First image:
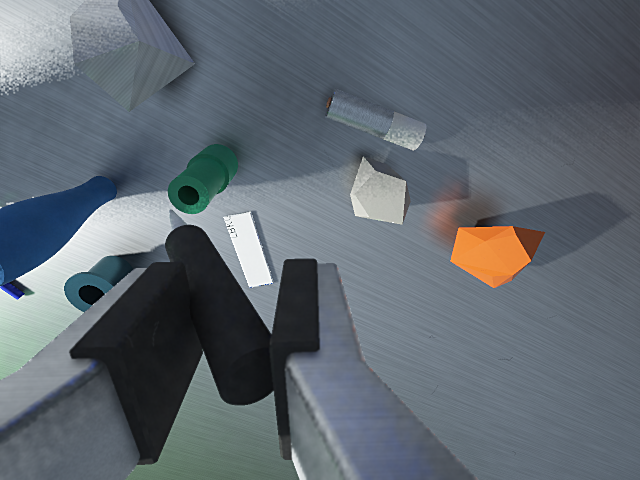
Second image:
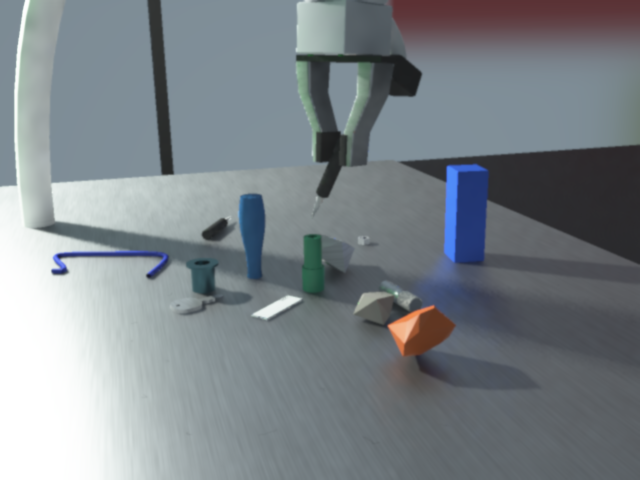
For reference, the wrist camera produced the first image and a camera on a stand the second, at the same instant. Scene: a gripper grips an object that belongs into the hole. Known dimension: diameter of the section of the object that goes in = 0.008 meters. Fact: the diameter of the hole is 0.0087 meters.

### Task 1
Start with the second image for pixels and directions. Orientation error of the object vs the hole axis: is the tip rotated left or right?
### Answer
left
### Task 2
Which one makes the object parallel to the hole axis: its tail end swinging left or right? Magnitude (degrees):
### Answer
20 deg left
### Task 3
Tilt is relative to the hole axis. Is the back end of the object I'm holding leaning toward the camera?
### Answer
Yes.
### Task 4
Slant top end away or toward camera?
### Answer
away
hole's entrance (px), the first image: (188, 195)
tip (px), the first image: (171, 211)
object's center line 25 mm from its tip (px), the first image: (184, 238)
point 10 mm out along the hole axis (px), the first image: (180, 204)
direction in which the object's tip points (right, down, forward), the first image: [-0.52, -0.41, 0.76]
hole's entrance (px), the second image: (312, 236)
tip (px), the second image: (311, 218)
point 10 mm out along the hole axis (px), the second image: (312, 226)
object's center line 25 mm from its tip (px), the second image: (320, 197)
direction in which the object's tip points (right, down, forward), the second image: [-0.34, 0.75, 0.57]
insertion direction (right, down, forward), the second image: [0.02, 0.96, 0.27]
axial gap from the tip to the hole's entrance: 17 mm
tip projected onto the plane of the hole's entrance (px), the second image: (312, 236)
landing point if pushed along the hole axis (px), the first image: (186, 195)
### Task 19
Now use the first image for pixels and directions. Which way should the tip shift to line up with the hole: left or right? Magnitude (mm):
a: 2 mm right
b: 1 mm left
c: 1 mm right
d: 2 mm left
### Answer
c
